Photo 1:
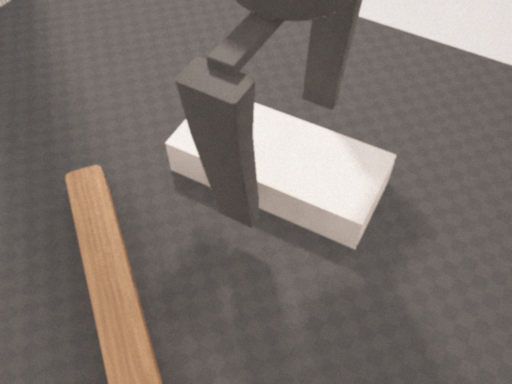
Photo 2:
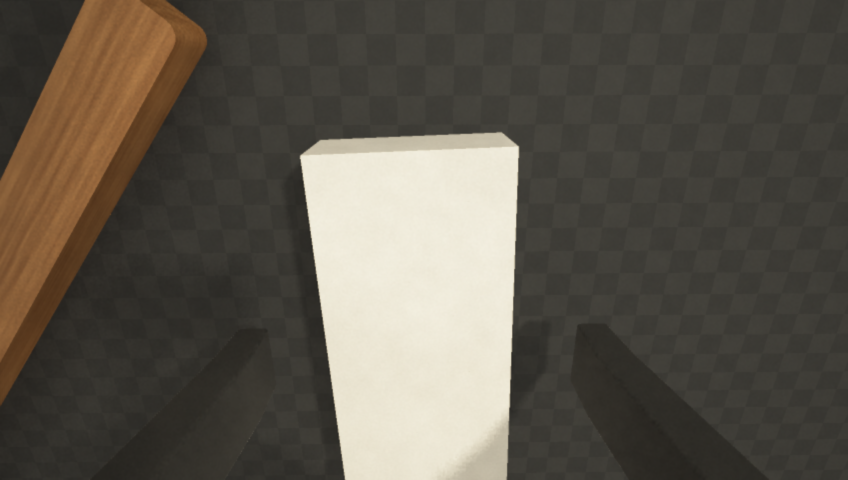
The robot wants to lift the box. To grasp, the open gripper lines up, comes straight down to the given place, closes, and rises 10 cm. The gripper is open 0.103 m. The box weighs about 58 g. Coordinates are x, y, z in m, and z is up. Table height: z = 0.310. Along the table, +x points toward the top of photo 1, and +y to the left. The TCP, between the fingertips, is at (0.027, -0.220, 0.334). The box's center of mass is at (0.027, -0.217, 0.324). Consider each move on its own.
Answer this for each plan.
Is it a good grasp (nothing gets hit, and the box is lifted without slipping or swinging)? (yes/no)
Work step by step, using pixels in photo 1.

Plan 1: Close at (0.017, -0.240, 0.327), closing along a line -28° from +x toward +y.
Open fingertips: (278, 229) and (343, 121)
Their height above the table: 0.017 m
Way in: clear.
The fingers overlap it by 0.011 m from their tips.
Width at the pads: 0.060 m
Once gripped, the pads press on it head-on.
Weight: about 58 g
Center of mass: (279, 162), 0.025 m horizontally from the middle of where it's gripped
The pads can hold that.
Answer: yes

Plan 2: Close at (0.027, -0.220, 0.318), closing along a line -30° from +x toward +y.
Open fingertips: (243, 222) and (314, 120)
Their height above the table: 0.008 m
Way in: clear.
The fingers overlap it by 0.019 m from their tips.
Width at the pads: 0.060 m
Once gripped, the pads press on it head-on.
Weight: about 58 g
Center of mass: (279, 162), 0.002 m horizontally from the middle of where it's gripped
The pads can hold that.
Answer: yes

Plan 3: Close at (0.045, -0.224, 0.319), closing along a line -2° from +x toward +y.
Open fingertips: (286, 208) and (287, 97)
Their height above the table: 0.009 m
Way in: a finger hits the box at (307, 202).
Answer: no

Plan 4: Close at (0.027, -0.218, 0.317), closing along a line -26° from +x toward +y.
Open fingertips: (245, 227) and (308, 121)
Their height above the table: 0.007 m
Way in: clear.
The fingers overlap it by 0.021 m from their tips.
Width at the pads: 0.061 m
Once gripped, the pads press on it head-on.
Weight: about 58 g
Center of mass: (279, 162), 0.001 m horizontally from the middle of where it's gripped
The pads can hold that.
Answer: yes

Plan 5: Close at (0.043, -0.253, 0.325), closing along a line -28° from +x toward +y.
Open fingertips: (298, 197) and (357, 98)
Their height above the table: 0.015 m
Way in: a finger hits the box at (281, 179).
Answer: no

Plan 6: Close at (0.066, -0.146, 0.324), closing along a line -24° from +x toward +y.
Open fingertips: (140, 172) and (210, 77)
Their height above the table: 0.014 m
Way in: clear.
The fingers overlap it by 0.014 m from their tips.
They only catch its edge, so the first finger pushes it aside.
Answer: no
